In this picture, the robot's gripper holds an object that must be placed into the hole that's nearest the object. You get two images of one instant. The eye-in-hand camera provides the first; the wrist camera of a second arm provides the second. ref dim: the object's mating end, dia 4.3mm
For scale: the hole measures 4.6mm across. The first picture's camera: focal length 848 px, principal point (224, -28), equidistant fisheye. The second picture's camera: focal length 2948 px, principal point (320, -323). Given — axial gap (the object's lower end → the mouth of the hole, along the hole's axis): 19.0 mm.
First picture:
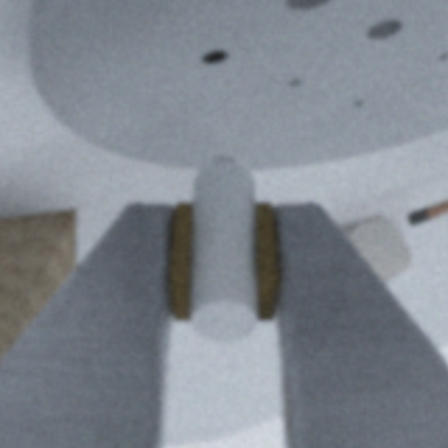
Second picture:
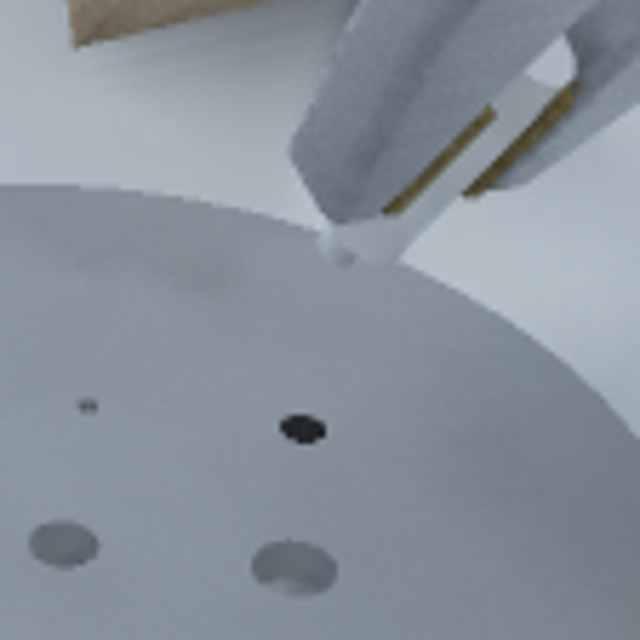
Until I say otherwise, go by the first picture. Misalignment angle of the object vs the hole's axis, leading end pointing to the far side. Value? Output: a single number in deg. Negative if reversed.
31
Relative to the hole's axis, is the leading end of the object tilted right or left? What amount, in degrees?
right, 7 degrees
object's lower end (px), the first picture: (224, 165)
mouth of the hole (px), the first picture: (215, 57)
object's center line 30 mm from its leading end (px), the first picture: (224, 309)
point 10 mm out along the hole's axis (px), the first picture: (226, 111)
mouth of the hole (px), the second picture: (302, 429)
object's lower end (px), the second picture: (335, 248)
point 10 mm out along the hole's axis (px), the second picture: (313, 339)
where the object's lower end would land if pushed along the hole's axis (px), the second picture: (314, 419)
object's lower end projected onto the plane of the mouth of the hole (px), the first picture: (203, 60)
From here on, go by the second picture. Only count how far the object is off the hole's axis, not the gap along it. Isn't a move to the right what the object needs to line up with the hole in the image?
No
